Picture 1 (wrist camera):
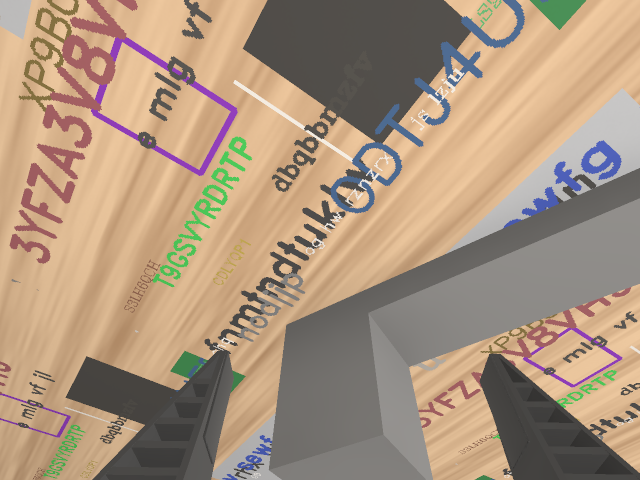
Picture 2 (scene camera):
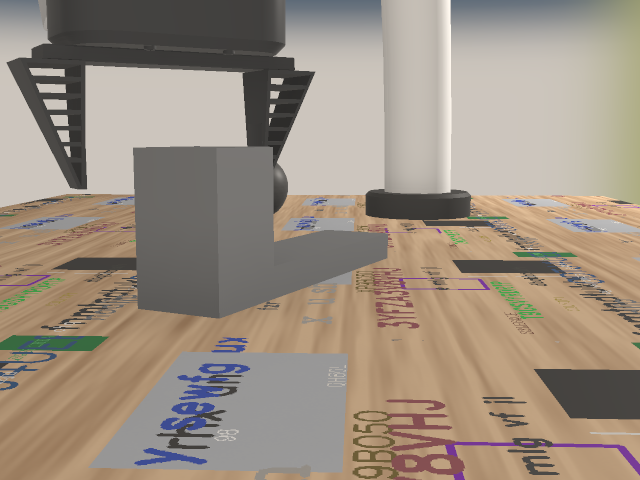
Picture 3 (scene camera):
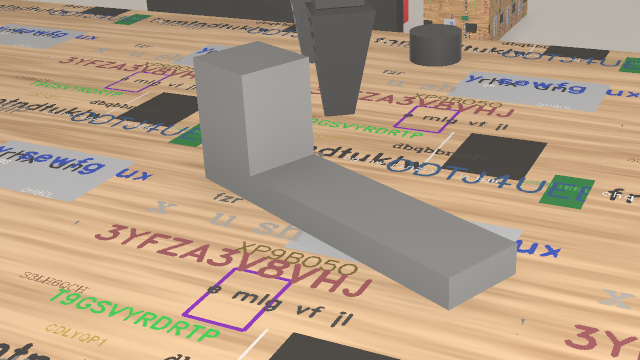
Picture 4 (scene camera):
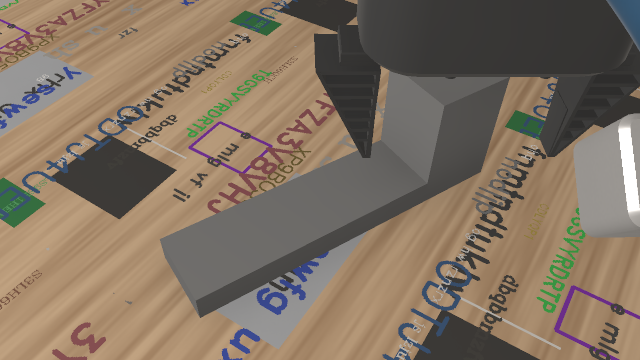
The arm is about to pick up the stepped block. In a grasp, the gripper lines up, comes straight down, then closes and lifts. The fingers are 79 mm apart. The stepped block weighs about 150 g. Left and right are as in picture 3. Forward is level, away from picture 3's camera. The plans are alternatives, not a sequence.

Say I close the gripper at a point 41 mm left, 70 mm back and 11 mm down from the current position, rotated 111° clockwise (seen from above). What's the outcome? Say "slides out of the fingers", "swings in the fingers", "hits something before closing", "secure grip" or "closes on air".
closes on air

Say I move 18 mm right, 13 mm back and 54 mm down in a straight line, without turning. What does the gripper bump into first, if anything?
The stepped block

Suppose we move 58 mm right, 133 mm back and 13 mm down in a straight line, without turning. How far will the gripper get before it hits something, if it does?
All the way

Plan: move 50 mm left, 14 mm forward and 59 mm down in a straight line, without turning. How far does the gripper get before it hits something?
About 43 mm
